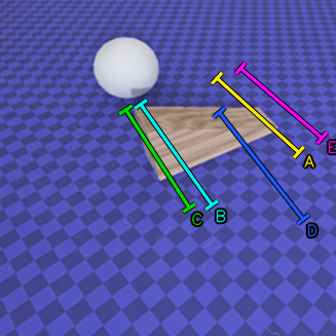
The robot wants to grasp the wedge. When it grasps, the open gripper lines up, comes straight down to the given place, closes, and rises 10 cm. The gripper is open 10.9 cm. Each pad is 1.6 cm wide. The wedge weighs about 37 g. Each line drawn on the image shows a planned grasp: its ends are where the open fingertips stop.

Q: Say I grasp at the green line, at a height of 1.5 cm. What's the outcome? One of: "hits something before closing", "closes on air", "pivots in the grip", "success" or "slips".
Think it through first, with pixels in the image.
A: Open fingertips: (125, 109) and (189, 207)
Way in: clear.
The fingers overlap it by 2.9 cm from their tips.
Width at the pads: 2.7 cm
Once gripped, the pads press on it head-on.
Weight: about 37 g
Center of mass: (195, 134), 3.1 cm horizontally from the middle of where it's gripped
The pads can hold that.
Answer: success
